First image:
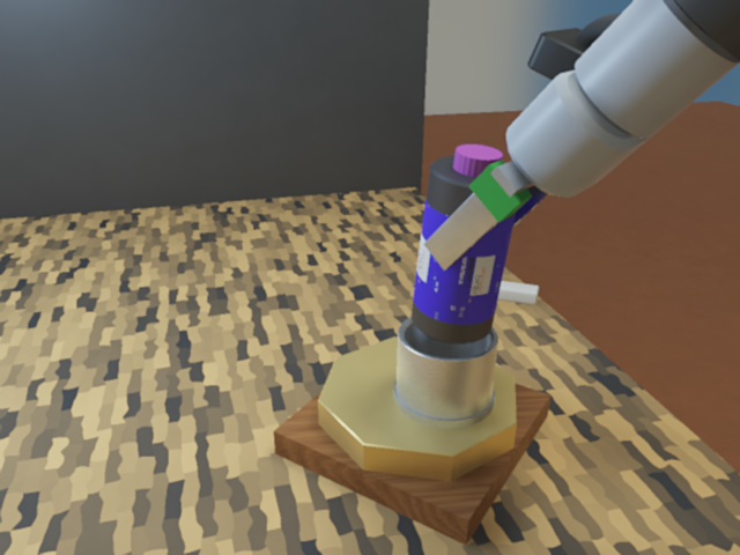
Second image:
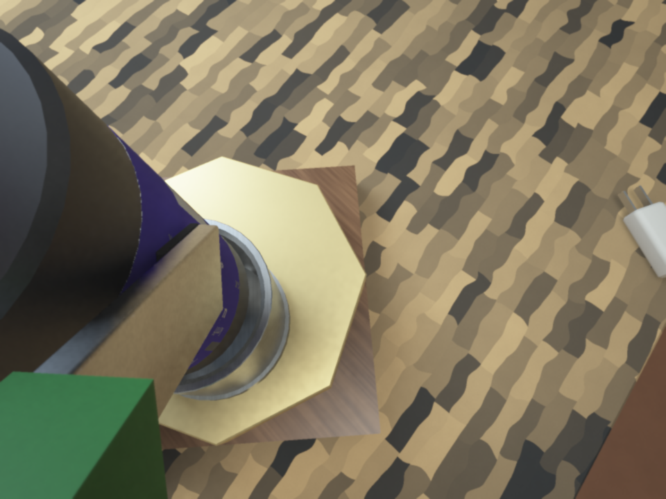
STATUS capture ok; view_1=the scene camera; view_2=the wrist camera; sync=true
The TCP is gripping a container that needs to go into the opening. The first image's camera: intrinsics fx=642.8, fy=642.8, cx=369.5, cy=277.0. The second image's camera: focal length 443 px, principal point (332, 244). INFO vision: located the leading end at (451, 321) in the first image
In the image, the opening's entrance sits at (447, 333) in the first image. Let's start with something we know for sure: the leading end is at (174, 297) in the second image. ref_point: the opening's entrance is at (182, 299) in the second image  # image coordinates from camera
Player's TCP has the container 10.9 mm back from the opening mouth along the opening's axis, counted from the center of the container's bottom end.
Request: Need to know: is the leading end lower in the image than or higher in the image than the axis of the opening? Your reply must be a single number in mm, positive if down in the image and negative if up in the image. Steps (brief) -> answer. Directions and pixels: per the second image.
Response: Leading end at (174, 297), opening at (182, 299)
Gap along the axis ≈ 10.9 mm
Pushed straight in, it lands at (182, 303)
Its miss has a component of 4.4 px down in the image
Scale that way ≈ 2.33 px/mm
Offset = 4.4 / 2.33 = 1.9 mm
Final answer: 1.9

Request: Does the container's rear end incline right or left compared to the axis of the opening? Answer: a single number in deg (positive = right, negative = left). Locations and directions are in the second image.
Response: -1

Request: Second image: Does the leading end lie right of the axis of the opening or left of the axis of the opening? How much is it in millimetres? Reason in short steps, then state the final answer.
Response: Leading end at (174, 297), opening at (182, 299)
Gap along the axis ≈ 10.9 mm
Pushed straight in, it lands at (182, 303)
Its miss has a component of 0.7 px right
Scale that way ≈ 2.35 px/mm
Offset = 0.7 / 2.35 = 0.3 mm
Final answer: right, 0.3 mm
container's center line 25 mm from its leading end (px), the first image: (455, 293)
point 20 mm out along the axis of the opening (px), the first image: (449, 310)
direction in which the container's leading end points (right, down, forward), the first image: [-0.08, 0.87, 0.49]
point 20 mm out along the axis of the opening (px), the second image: (165, 287)
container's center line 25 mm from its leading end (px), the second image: (146, 288)
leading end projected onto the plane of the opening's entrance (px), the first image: (450, 334)

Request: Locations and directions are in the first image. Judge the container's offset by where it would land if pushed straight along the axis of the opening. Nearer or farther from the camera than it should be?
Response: nearer

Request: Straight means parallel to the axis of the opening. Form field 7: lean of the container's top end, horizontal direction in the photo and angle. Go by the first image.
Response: Right, 4°
